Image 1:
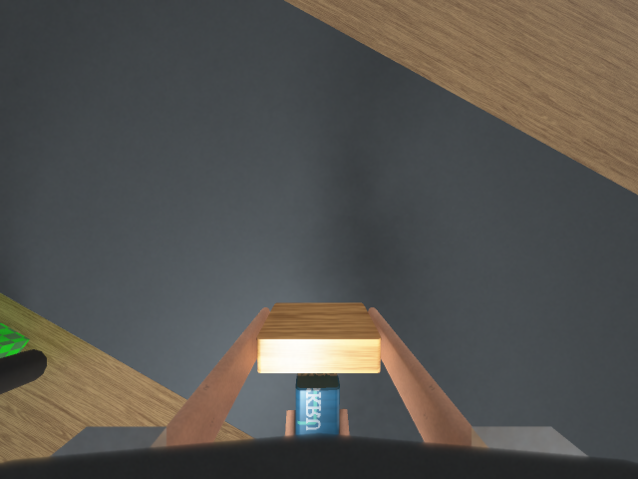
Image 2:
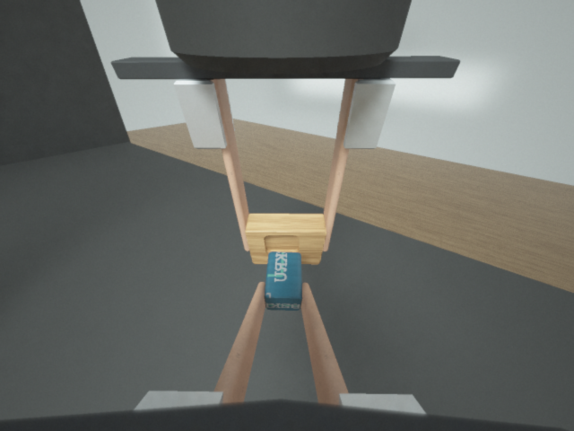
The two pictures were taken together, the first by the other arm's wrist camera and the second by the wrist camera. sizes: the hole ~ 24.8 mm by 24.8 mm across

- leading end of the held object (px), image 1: [317, 373]
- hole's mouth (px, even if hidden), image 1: [313, 352]
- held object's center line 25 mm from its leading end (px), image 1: [317, 419]
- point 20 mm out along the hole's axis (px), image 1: [313, 389]
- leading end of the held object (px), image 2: [284, 259]
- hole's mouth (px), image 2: [282, 245]
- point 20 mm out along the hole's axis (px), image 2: [281, 271]
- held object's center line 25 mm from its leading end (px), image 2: [283, 296]
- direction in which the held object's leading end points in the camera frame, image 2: [0.02, -0.73, 0.68]
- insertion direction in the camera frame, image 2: [0.01, -0.74, 0.67]
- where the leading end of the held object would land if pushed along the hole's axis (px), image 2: [284, 245]
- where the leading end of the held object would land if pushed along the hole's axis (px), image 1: [317, 352]

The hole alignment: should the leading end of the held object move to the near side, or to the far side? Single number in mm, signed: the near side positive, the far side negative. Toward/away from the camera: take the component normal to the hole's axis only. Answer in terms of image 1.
0.0

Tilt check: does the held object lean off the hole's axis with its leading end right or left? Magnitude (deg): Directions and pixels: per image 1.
right, 0.6°
